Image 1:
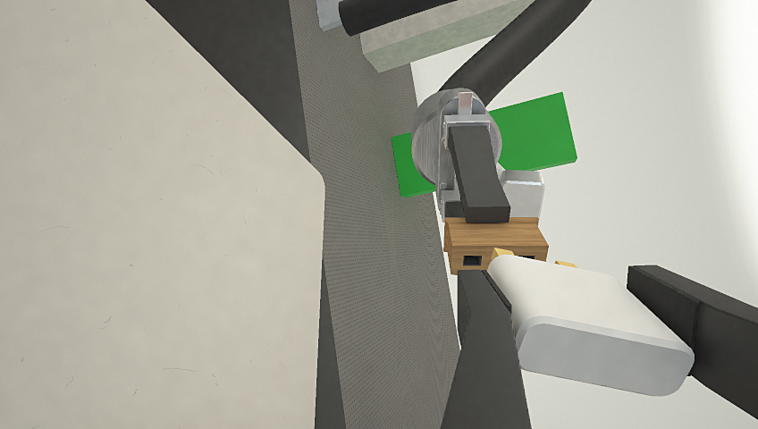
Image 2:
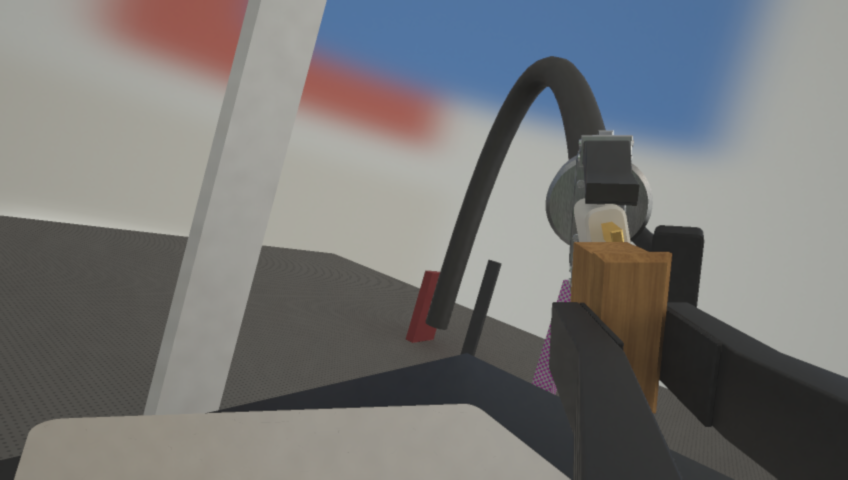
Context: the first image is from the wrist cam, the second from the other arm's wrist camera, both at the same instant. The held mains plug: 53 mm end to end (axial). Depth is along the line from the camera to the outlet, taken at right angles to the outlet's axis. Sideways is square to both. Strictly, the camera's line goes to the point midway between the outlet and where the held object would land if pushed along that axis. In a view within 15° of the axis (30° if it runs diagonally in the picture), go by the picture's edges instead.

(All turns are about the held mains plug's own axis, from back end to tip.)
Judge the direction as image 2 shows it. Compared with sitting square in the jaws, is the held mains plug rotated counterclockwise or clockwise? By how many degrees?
13° counterclockwise
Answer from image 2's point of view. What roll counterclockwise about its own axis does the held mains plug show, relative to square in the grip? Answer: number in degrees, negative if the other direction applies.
+13
